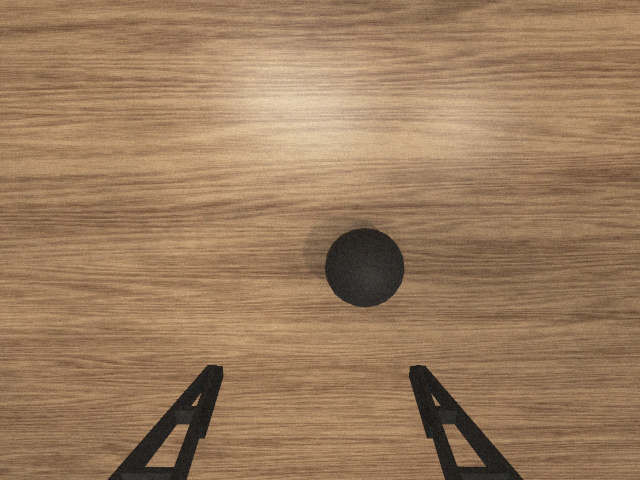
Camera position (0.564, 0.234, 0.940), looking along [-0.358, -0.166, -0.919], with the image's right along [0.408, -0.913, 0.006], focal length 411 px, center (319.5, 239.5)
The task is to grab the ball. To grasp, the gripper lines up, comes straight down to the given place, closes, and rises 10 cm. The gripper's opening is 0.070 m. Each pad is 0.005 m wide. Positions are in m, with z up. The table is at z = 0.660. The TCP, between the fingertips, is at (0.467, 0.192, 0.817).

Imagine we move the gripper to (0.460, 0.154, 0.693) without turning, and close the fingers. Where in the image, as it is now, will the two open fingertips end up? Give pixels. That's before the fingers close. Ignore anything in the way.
(311, 269) and (415, 270)

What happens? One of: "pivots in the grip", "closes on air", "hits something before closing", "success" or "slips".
success

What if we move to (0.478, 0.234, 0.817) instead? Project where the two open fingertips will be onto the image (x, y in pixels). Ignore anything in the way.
(118, 309) and (318, 309)

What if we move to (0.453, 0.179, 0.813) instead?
(244, 397) and (416, 397)
